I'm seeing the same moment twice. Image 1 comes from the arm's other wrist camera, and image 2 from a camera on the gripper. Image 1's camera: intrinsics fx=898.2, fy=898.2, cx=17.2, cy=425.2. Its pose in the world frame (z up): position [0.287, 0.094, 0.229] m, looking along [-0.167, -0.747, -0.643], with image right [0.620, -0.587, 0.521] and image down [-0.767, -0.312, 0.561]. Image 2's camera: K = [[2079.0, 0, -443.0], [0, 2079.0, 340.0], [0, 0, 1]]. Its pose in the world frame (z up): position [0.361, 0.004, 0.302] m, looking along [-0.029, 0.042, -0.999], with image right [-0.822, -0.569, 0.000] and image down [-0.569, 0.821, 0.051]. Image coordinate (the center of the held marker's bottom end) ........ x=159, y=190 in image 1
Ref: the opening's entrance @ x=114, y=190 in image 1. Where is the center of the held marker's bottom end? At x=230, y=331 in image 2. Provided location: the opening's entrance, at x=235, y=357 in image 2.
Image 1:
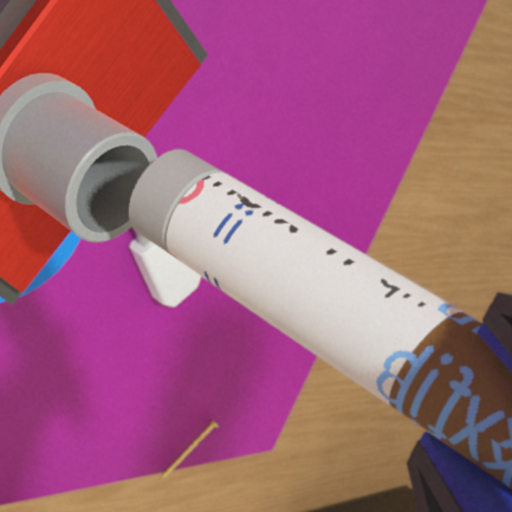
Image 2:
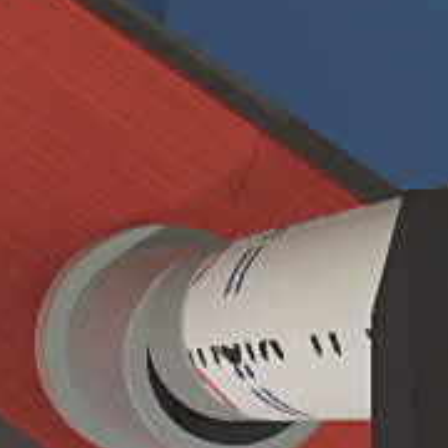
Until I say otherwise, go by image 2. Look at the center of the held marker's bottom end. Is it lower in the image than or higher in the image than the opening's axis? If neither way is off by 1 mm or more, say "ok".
higher
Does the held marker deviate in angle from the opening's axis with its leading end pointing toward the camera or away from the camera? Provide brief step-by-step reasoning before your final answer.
Leading end at x=230, y=331
20 mm back along its center line: x=325, y=319
If it were straight, that would be at x=313, y=343
The difference has a component of 7.6 px away from the camera
At about 12.78 px/mm, that's 7.6 / 12.78 = 0.6 mm
Its back end leans asin(0.6 / 20) = 2° that way, so its leading end points toward the camera
Answer: toward
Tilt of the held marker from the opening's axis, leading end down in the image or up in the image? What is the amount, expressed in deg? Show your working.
Leading end at x=230, y=331
20 mm back along its center line: x=325, y=319
If it were straight, that would be at x=313, y=343
The difference has a component of 26.0 px up in the image
At about 12.84 px/mm, that's 26.0 / 12.84 = 2.0 mm
Its back end leans asin(2.0 / 20) = 6° that way, so its leading end points down in the image
Answer: down, 6 degrees
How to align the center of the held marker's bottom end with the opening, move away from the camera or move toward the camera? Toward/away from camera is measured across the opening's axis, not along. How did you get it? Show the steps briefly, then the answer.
Image 2: leading end at x=230, y=331, opening at x=235, y=357
Image 1: leading end at x=159, y=190, opening at x=114, y=190
Let g be the gap along the axis, d the offset away from image 2's camera, and s the offset downward in image 2
s ≈ -2.2 mm
In image 2 it looks -0.8 mm out along the axis: 0.31 g + 0.95 d + 0.02 s = -0.8
In image 1 it looks 6.6 mm out along the axis: 0.71 g + 0.21 d - 0.67 s = 6.6
Solving: g = 8.3 mm, d = -3.5 mm
Answer: away
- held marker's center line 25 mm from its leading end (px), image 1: x=268, y=259
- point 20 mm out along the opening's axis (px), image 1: x=186, y=237
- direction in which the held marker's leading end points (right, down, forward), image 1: [-0.59, -0.58, 0.56]
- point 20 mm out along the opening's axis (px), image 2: x=314, y=371
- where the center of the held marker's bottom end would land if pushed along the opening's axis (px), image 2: x=201, y=327
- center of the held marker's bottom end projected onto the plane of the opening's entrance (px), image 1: x=130, y=172
